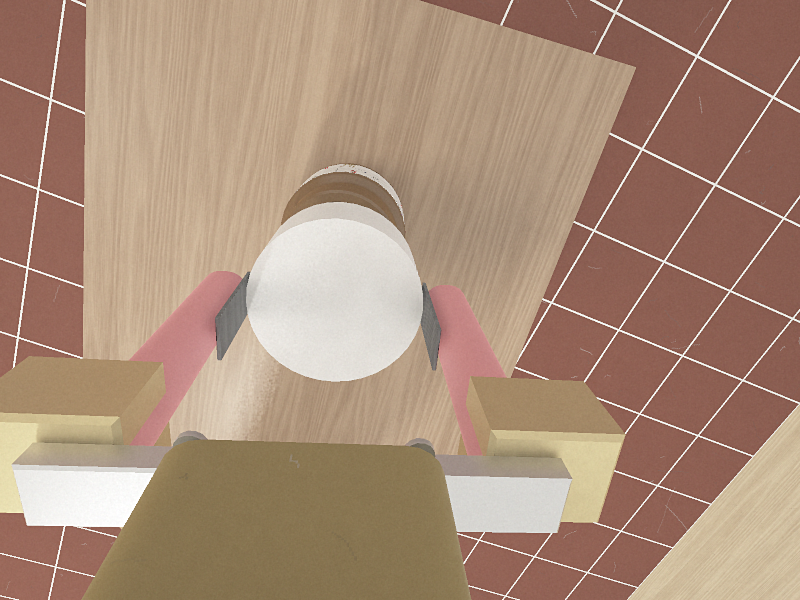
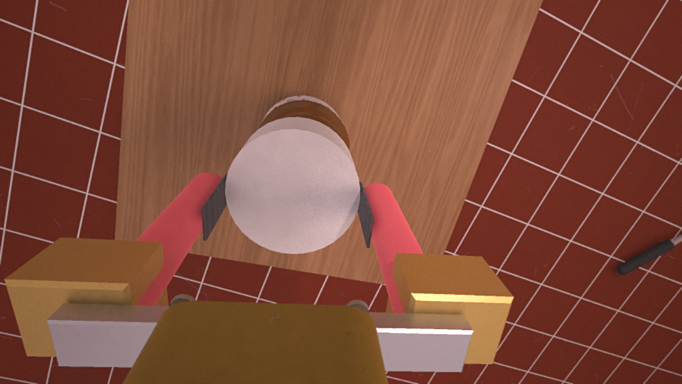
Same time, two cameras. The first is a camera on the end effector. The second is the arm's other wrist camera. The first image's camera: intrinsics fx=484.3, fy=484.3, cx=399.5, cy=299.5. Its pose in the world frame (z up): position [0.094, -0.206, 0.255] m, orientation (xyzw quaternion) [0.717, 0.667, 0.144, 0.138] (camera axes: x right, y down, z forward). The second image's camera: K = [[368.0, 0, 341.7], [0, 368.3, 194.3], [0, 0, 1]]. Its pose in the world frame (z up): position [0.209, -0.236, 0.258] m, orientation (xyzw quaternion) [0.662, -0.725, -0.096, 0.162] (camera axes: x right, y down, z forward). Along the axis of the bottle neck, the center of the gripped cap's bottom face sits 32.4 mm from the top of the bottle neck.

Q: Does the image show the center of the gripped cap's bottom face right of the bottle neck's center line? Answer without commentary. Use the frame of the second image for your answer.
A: no

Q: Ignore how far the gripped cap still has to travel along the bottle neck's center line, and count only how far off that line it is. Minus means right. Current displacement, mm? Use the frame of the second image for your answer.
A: 3.5 mm

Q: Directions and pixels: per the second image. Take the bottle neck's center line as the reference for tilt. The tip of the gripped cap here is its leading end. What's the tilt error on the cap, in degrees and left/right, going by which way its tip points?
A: 2.4° right

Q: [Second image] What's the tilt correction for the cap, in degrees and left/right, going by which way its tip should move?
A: 2.4° left

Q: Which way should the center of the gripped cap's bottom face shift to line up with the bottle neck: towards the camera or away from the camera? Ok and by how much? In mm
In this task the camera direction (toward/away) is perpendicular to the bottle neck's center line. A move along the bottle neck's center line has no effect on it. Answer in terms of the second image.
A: away, 0.4 mm
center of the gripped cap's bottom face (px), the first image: (340, 277)
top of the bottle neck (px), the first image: (338, 250)
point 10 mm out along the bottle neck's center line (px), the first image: (336, 257)
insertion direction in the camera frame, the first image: [-0.02, -0.39, 0.92]
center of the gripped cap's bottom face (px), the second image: (296, 175)
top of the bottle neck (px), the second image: (303, 158)
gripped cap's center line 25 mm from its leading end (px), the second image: (293, 194)
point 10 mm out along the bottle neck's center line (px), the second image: (303, 163)
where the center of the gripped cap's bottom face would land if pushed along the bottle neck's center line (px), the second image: (297, 157)
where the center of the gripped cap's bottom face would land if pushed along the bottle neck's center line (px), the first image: (346, 251)
